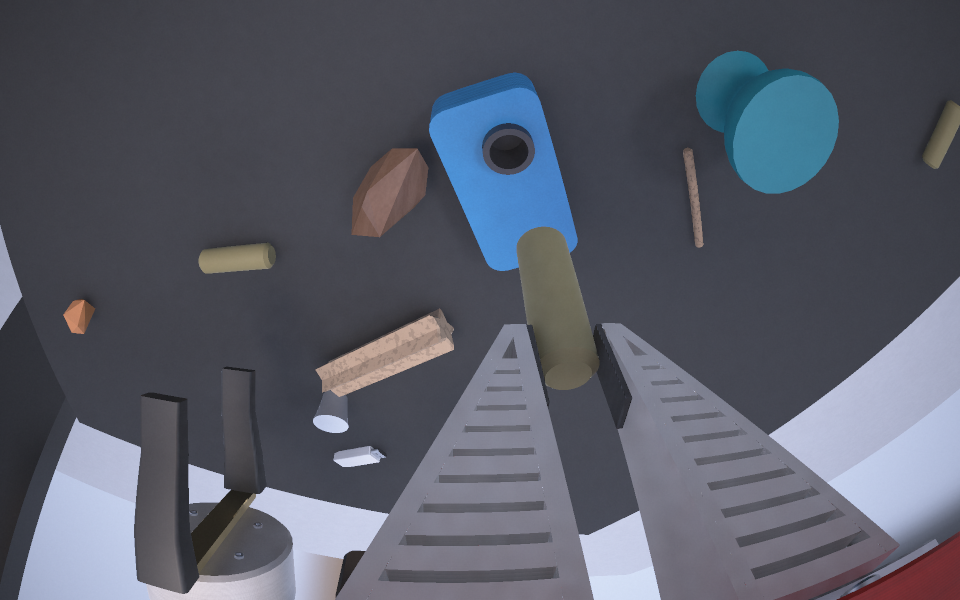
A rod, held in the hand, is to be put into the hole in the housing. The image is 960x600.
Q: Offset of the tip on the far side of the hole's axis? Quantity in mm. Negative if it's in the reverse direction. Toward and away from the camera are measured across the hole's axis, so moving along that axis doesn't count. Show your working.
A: Tip at (540, 243), hole at (508, 152)
Gap along the axis ≈ 60.7 mm
Pushed straight in, it lands at (518, 145)
Its miss has a component of 4.6 px towards the camera
Scale that way ≈ 2.3 px/mm
Offset = 4.6 / 2.3 = 2.0 mm
Answer: -2.0
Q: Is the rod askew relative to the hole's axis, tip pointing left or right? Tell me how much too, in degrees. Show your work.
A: Tip at (540, 243)
30 mm back along its center line: (557, 322)
If it were straight, that would be at (556, 324)
The difference has a component of 1.2 px right
At about 4.39 px/mm, that's 1.2 / 4.39 = 0.3 mm
Its back end leans asin(0.3 / 30) = 1° that way, so its tip points left
Answer: left, 1°
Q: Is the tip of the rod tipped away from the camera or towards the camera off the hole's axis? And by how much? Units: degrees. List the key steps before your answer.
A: If it were straight, the rod would be seen about 39° from end-on
It's seen about 38° from end-on
Its back end leans 39 - 38 = 1° towards the camera, so its tip points away from the camera
Answer: away, 1°
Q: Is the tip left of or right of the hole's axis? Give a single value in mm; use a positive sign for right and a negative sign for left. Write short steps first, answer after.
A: Tip at (540, 243), hole at (508, 152)
Gap along the axis ≈ 60.7 mm
Pushed straight in, it lands at (518, 145)
Its miss has a component of 11.1 px right
Scale that way ≈ 2.62 px/mm
Offset = 11.1 / 2.62 = 4.2 mm
Answer: 4.2
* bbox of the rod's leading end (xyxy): [522, 228, 558, 257]
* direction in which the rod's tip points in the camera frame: [-0.03, -0.70, 0.72]
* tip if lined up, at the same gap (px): (526, 251)
